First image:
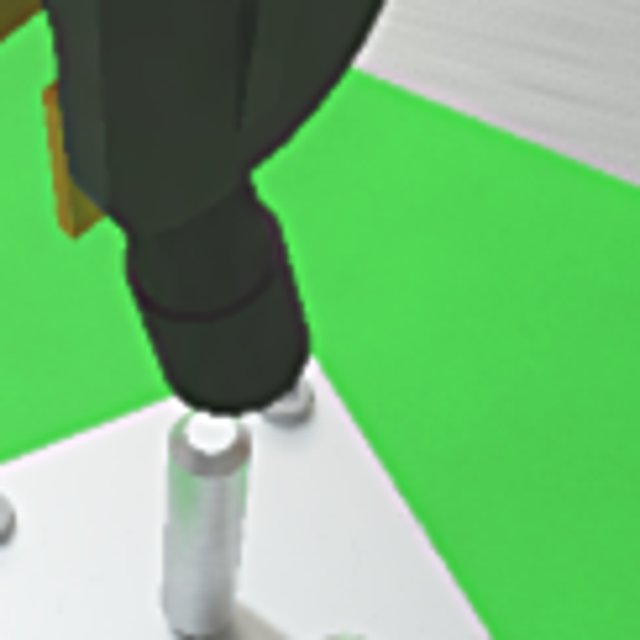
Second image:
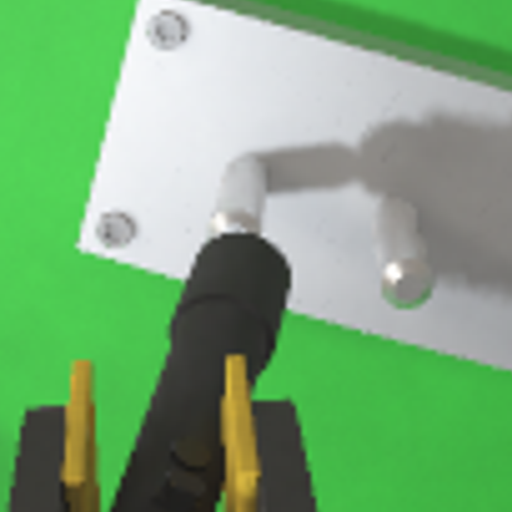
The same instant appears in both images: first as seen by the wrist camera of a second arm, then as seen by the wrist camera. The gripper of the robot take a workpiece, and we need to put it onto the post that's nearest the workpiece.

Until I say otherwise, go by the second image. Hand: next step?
Swing the workpiece's back end 4.5° right and 12.9° to the near side, pivoting on its leading end. Shift the workpiece 2 mm left. Then push it straight on.
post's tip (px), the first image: (211, 431)
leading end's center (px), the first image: (236, 353)
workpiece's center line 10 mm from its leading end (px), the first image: (212, 281)
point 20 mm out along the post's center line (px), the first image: (221, 284)
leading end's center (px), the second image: (243, 274)
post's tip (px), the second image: (233, 239)
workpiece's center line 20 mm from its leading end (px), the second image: (210, 373)
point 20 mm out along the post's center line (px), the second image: (222, 295)
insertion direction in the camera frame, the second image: [0.19, -0.20, 0.96]
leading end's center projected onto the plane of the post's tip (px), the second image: (248, 238)
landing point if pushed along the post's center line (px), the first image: (228, 445)

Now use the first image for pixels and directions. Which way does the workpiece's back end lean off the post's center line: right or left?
left

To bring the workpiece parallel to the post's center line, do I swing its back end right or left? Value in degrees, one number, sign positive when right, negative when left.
13.1
